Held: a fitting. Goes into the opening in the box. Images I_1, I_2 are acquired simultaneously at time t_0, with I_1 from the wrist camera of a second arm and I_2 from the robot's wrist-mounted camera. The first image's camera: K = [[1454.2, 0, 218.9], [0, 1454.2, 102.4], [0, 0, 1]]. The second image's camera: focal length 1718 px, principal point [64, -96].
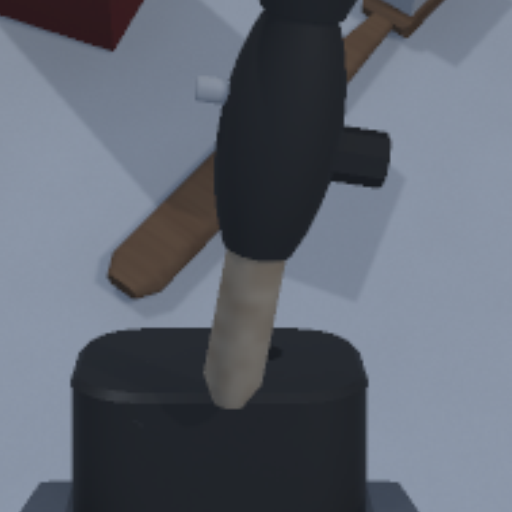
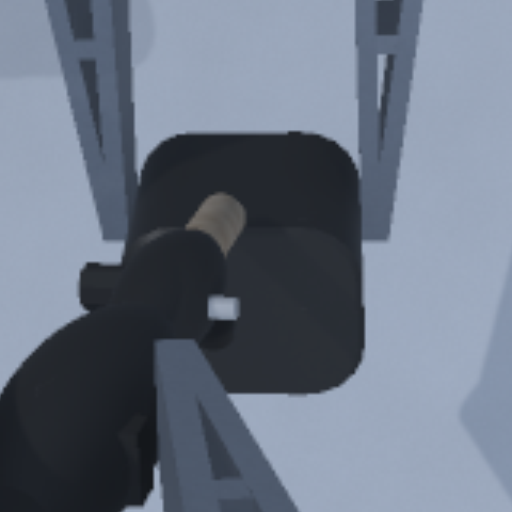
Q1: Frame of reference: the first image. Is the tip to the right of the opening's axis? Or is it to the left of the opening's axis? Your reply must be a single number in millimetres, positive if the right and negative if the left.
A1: -3
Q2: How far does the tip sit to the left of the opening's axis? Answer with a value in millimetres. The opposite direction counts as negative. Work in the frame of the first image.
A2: +3
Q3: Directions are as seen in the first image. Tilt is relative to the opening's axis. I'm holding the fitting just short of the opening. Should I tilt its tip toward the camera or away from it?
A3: Toward the camera.
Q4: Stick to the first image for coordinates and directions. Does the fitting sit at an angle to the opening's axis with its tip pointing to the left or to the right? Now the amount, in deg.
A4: Left, 10 deg
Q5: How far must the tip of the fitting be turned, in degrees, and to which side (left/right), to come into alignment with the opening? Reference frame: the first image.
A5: 10 degrees, right
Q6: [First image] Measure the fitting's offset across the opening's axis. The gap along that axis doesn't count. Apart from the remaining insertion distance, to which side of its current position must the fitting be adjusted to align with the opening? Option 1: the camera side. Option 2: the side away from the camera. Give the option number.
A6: 2
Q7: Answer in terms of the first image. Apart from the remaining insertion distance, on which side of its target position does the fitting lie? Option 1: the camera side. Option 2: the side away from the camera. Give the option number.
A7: 1
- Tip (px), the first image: [228, 401]
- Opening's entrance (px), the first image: [254, 352]
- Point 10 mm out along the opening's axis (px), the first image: [255, 255]
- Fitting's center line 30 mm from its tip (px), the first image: [288, 85]
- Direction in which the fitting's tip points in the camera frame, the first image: [-0.17, 0.95, 0.27]
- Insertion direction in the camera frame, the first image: [0.00, 0.99, 0.13]
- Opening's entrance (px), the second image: [211, 328]
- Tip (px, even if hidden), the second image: [227, 208]
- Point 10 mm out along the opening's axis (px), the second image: [205, 376]
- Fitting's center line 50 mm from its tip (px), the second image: [97, 399]
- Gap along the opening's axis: 0 mm
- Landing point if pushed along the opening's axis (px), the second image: [228, 206]
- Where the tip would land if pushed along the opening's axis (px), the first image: [228, 406]
